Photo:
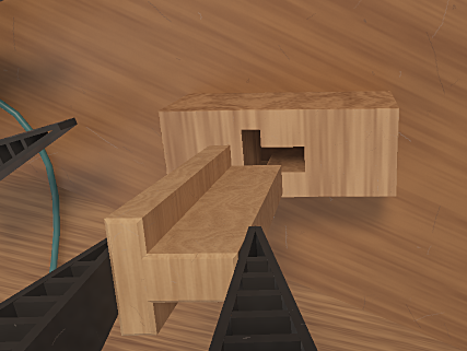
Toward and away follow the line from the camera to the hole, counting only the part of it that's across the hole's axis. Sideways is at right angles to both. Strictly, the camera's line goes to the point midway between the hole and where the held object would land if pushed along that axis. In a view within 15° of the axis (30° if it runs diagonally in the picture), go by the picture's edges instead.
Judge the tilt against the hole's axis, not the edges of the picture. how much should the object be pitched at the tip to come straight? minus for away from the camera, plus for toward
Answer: +5.3°

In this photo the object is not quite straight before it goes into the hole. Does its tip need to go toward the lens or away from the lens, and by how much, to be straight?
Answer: Toward the lens, 5.3°

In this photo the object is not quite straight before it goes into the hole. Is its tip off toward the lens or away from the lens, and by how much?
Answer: Away from the lens, 5.3°

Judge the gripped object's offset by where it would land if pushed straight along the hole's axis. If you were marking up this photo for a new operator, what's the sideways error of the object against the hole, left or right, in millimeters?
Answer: Left, 7.8 mm

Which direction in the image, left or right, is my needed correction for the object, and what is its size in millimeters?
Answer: Right, 7.8 mm

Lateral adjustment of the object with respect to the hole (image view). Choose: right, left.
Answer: Right
